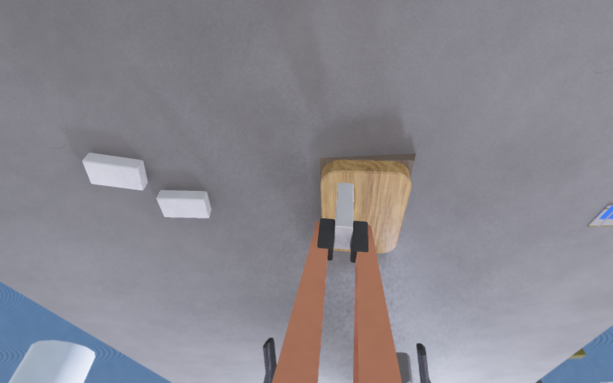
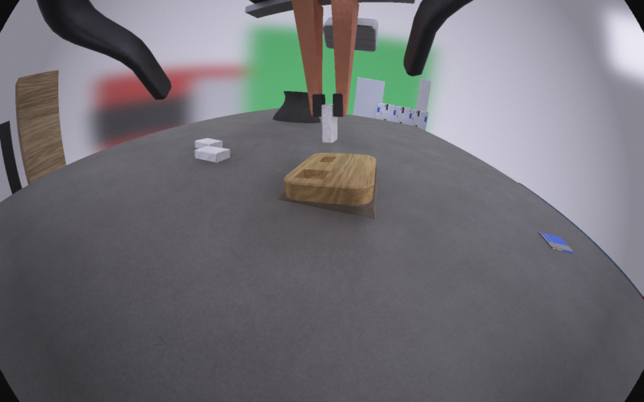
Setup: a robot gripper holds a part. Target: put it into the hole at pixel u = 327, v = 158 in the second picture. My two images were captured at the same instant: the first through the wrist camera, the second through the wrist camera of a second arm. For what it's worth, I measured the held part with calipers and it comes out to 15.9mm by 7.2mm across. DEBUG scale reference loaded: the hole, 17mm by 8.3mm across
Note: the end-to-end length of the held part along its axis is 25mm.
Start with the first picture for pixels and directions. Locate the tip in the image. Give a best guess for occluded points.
(344, 194)
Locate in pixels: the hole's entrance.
(346, 199)
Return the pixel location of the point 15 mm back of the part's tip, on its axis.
(343, 219)
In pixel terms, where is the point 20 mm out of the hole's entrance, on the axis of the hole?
(345, 229)
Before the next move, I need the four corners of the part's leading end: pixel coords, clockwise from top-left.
(338, 182), (353, 183), (350, 205), (337, 204)
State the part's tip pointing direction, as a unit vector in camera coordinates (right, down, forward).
[0.12, -0.72, 0.69]
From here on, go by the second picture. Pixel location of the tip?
(330, 140)
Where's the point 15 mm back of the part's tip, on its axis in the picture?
(329, 119)
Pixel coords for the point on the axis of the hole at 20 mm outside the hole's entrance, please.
(327, 128)
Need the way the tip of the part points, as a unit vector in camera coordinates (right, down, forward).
[0.02, 0.90, 0.43]
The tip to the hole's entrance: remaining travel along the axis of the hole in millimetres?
10 mm
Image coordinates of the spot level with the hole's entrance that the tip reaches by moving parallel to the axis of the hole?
(330, 154)
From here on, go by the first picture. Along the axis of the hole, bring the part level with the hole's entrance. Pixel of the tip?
(345, 180)
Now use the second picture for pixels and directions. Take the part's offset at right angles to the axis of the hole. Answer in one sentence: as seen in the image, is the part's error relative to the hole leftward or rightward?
Its error is rightward.
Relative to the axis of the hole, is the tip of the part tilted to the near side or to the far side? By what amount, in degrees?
far side, 1 degree
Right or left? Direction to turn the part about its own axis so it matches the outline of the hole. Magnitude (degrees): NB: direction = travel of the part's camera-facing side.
right, 2 degrees
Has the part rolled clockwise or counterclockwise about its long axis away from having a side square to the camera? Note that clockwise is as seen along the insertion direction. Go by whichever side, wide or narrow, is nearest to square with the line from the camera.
clockwise
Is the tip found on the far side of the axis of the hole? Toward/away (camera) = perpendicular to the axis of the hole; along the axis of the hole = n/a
yes
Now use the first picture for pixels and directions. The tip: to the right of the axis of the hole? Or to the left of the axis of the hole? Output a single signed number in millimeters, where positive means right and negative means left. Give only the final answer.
-1
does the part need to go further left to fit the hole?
no
